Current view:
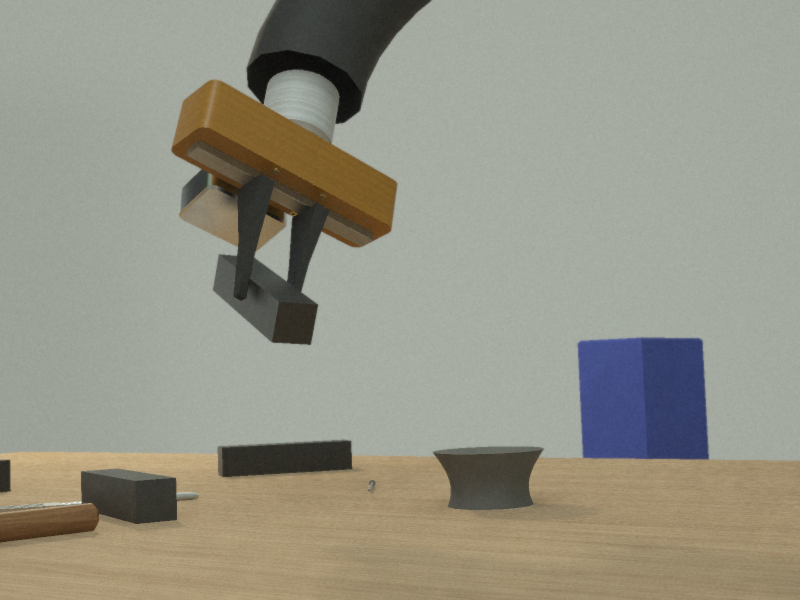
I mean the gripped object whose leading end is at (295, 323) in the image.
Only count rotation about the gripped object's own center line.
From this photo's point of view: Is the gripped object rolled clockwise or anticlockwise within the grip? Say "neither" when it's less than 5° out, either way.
anticlockwise
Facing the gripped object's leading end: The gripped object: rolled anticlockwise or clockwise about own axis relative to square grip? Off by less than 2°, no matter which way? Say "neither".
anticlockwise
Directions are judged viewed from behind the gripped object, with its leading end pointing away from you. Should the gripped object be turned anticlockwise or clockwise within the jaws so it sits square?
anticlockwise
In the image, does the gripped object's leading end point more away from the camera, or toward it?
toward
